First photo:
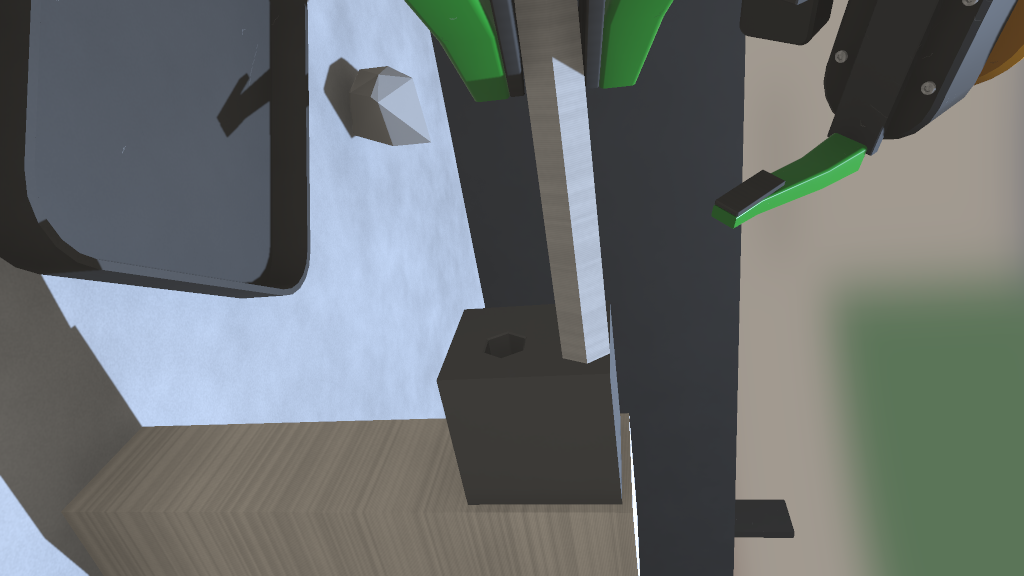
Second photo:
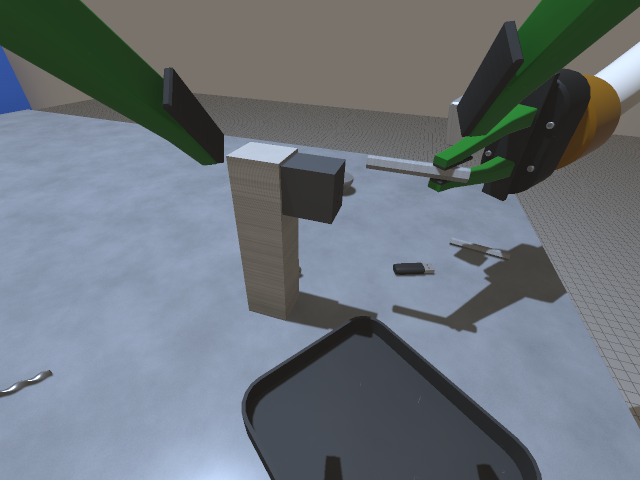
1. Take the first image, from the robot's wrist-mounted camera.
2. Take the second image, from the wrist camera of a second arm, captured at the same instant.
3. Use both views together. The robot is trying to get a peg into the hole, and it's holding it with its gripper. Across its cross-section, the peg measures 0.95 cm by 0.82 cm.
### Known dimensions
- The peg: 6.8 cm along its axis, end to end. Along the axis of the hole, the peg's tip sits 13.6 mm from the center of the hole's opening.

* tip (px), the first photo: [585, 347]
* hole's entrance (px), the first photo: [504, 344]
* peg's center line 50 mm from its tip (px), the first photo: [551, 52]
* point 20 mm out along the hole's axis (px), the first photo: [490, 265]
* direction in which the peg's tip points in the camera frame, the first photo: [0.15, 0.88, 0.46]
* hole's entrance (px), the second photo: [338, 197]
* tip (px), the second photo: [367, 161]
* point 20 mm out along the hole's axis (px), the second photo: [366, 202]
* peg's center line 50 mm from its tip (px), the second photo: [439, 171]
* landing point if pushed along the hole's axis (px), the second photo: [348, 159]
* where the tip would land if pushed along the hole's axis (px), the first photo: [592, 408]
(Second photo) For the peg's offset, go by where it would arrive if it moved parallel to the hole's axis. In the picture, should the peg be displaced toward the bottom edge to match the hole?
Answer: Yes
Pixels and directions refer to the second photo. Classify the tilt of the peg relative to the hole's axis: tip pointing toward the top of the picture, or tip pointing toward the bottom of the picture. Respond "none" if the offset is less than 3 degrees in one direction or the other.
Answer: none
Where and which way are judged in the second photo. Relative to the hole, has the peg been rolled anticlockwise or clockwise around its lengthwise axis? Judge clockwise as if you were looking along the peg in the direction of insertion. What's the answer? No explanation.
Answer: anticlockwise
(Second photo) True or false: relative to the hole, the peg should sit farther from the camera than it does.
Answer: False
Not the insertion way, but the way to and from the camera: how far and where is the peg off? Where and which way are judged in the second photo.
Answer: 13.1 mm too far from the camera
